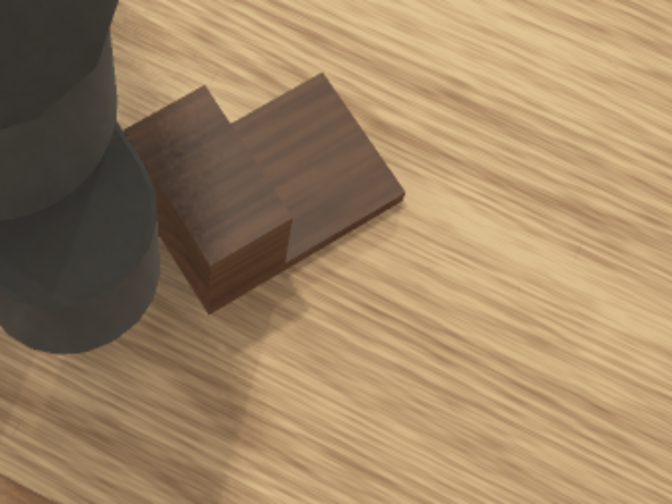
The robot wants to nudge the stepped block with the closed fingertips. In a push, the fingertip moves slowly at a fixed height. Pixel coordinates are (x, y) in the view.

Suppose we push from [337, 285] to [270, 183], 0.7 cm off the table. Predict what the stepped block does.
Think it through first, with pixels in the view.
In the view, it goes mostly up.
The center of mass is at [227, 195]. Projected to the push's height, it's at [226, 211].
The push's line passes right of the center of mass.
Pushing up, right of the center of mass, turns it counterclockwise.
Answer: It slides, and turns counterclockwise by about 40° (seen from above).
